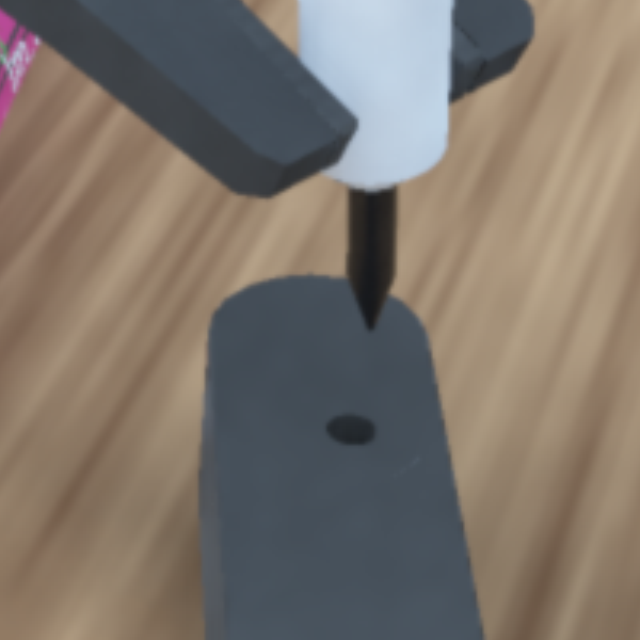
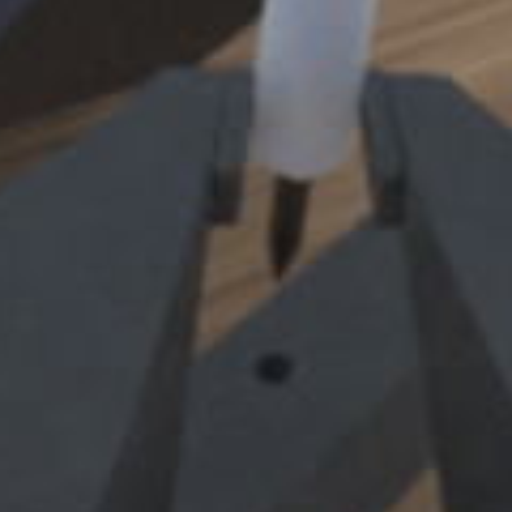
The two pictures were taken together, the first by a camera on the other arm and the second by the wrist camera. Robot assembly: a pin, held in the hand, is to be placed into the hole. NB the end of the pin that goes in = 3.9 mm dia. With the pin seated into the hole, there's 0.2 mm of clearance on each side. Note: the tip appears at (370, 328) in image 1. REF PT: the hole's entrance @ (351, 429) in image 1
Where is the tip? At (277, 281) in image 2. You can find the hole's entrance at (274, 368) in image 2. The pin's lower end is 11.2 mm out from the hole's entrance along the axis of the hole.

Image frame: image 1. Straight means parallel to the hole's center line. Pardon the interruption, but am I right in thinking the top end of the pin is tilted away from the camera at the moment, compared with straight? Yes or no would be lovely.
No

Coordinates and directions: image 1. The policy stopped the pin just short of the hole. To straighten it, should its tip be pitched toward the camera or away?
Its tip should be pitched toward the camera.

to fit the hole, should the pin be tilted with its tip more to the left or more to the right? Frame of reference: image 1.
left

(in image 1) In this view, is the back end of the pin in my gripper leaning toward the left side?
Yes

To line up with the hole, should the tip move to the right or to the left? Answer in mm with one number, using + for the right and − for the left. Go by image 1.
-0.6

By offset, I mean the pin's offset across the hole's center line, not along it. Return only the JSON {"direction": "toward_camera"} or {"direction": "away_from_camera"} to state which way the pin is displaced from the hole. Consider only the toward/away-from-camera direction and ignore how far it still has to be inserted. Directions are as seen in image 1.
{"direction": "toward_camera"}

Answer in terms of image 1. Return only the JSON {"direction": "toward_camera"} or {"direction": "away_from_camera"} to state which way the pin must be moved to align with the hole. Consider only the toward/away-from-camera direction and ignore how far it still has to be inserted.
{"direction": "away_from_camera"}
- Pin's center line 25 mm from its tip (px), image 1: (373, 72)
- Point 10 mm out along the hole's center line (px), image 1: (362, 333)
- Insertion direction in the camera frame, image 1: [0.06, 0.79, 0.61]
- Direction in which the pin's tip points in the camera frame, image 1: [0.16, 0.73, 0.66]
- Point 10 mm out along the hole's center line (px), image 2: (274, 297)
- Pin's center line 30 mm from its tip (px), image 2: (313, 48)
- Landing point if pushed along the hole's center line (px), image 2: (277, 360)
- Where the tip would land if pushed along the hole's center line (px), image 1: (358, 436)
